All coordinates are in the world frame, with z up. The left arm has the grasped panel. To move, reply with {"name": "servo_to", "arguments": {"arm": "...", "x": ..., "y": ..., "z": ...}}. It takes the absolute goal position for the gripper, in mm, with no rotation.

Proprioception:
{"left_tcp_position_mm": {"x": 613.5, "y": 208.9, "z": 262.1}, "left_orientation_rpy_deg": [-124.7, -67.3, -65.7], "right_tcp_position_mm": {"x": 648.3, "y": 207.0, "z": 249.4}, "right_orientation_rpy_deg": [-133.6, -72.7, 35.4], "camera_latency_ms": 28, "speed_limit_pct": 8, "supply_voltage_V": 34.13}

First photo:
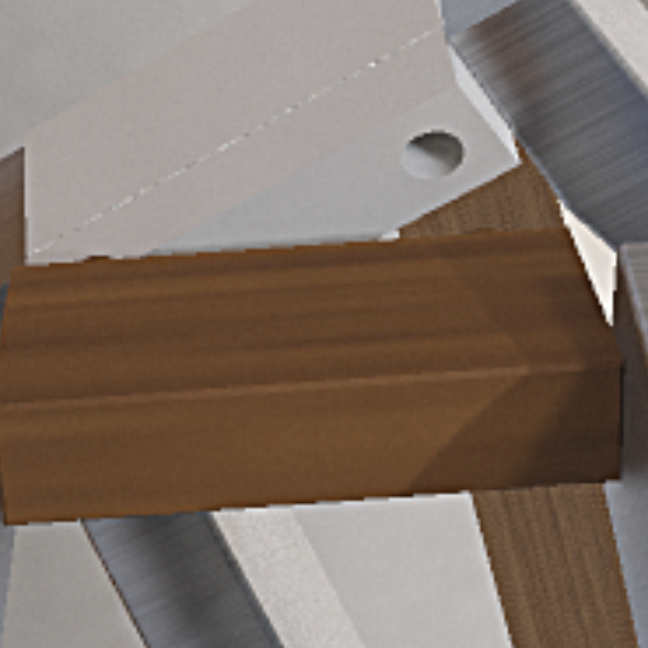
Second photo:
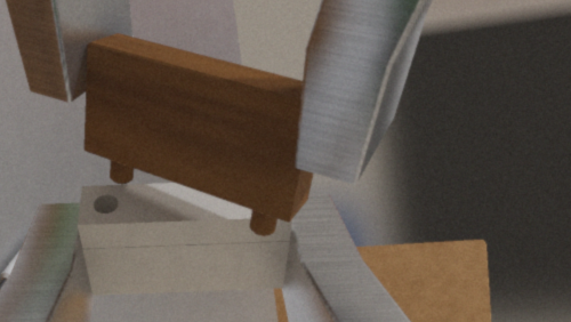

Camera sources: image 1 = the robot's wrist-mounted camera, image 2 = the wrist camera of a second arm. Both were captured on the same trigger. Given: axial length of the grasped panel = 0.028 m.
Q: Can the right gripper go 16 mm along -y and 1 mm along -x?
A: {"name": "servo_to", "arguments": {"arm": "right", "x": 647.3, "y": 191.0, "z": 249.4}}
